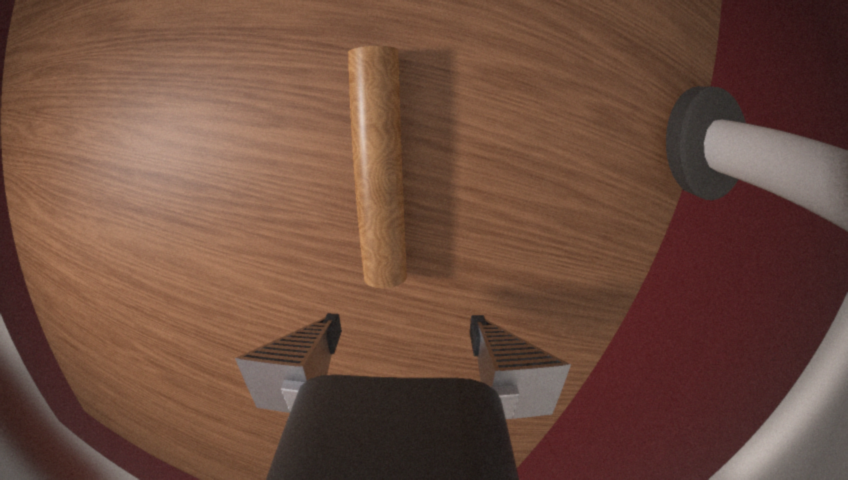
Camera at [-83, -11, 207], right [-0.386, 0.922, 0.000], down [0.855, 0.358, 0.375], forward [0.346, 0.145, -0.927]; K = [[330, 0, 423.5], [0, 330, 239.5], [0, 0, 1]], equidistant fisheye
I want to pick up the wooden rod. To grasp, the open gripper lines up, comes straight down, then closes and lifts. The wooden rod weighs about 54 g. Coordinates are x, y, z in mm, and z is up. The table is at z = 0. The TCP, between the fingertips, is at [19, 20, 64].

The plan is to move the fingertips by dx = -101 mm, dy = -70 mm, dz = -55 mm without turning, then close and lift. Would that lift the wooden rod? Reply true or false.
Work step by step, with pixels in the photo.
Open fingertips: [306, 96] and [421, 90]
Their height above the table: 9 mm
Way in: clear.
The fingers overlap it by 20 mm from their tips.
Width at the pads: 28 mm
Once gripped, the pads press on it about 5° from head-on.
Weight: about 54 g
Center of mass: [378, 170], 47 mm horizontally from the middle of where it's gripped
The pads can hold that.
Answer: true

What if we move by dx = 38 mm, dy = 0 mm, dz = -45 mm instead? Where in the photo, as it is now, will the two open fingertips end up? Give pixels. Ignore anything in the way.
[340, 324] and [438, 326]

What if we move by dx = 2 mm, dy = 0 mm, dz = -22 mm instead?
[347, 303] and [464, 304]

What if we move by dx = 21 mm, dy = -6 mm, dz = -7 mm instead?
[324, 337] and [443, 341]

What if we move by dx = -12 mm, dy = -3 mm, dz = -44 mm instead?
[357, 266] and [466, 267]

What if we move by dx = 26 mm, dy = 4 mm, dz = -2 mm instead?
[337, 353] and [455, 355]

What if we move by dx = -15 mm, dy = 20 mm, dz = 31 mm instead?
[376, 353] and [529, 351]
